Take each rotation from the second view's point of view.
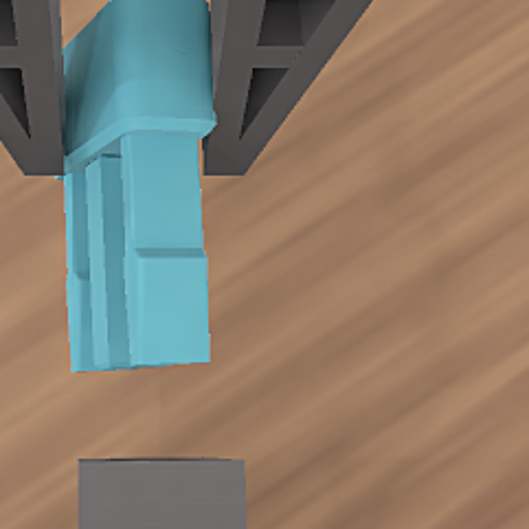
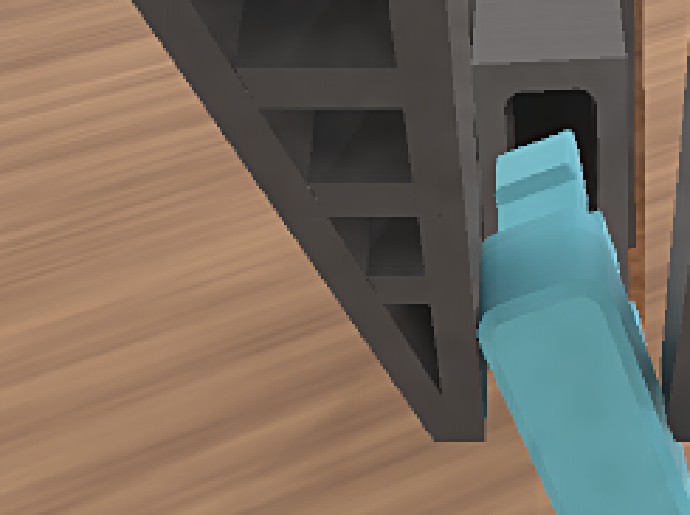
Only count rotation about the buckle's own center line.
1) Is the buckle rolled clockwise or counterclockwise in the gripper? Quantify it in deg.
Counterclockwise, 20°
